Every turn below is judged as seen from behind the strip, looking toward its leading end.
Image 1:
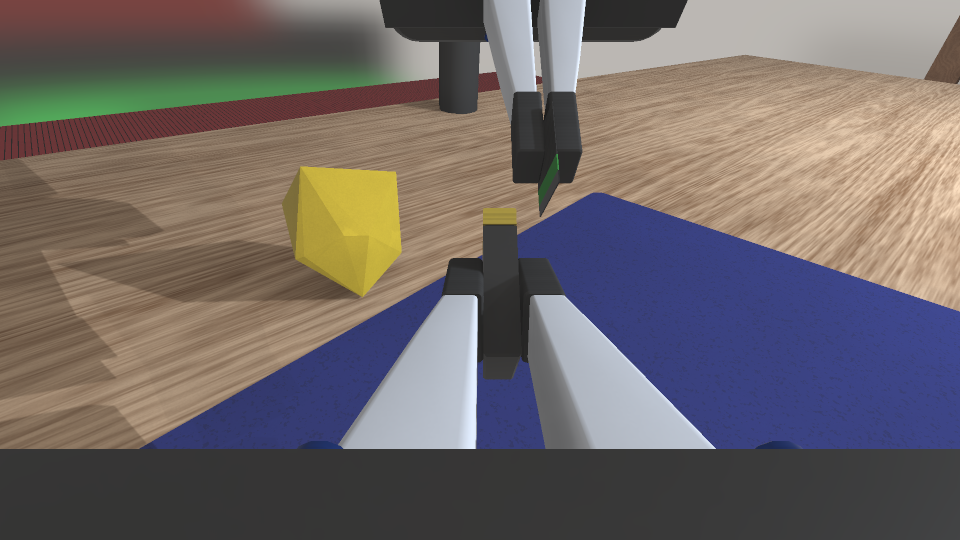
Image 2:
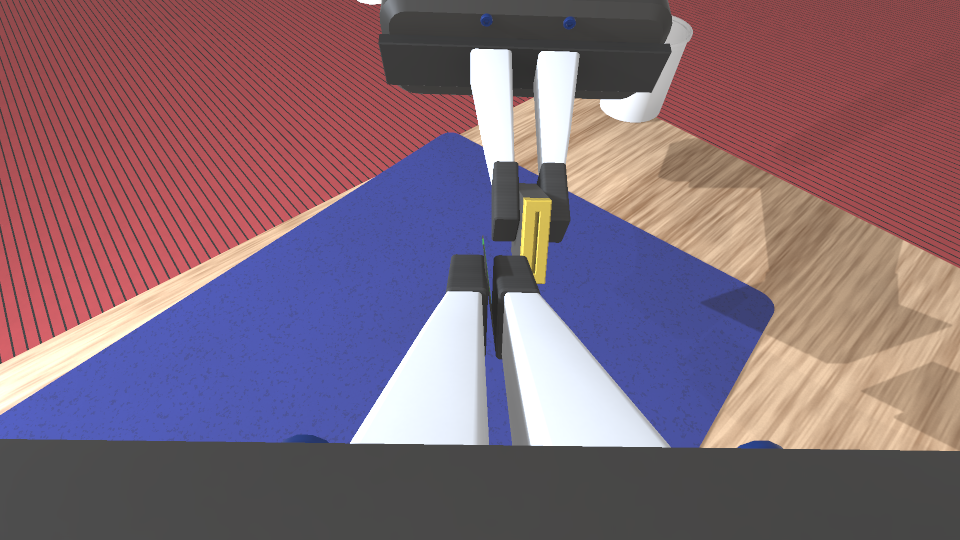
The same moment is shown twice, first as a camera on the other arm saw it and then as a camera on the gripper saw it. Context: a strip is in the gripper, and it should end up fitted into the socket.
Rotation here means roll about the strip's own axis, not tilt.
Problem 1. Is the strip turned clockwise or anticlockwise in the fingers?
anticlockwise
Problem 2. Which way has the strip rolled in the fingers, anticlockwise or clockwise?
anticlockwise
